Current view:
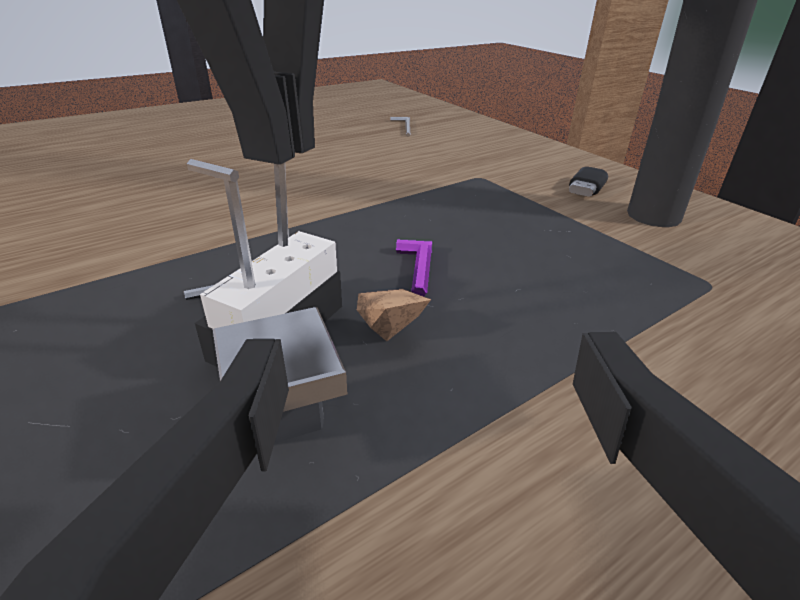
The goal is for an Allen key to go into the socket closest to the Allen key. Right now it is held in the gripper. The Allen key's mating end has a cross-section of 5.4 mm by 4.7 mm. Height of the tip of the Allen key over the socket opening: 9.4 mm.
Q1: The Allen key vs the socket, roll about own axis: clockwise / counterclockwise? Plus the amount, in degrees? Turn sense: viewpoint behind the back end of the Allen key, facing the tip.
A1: Hard to tell from this view: somewhere between 13° clockwise and 28° counterclockwise. I'd look again from closer, or from another side.
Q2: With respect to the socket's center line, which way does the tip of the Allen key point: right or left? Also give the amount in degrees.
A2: Left, 4°
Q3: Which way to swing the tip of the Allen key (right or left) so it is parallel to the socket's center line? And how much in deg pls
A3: Right, 4°
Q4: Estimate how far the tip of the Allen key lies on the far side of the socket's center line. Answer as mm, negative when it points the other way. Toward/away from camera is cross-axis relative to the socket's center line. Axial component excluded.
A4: -2.0
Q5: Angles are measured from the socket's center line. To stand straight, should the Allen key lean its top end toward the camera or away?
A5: away
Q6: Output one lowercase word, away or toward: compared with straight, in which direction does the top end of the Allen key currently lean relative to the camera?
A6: toward
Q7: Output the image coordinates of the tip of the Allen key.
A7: (283, 244)
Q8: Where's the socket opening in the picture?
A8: (289, 258)
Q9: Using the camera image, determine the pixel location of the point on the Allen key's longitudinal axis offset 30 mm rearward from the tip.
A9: (280, 188)
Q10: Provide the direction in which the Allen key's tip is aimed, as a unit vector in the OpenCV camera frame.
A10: [-0.10, 0.79, 0.60]
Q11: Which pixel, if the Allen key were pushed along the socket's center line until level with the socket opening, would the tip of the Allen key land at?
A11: (285, 261)
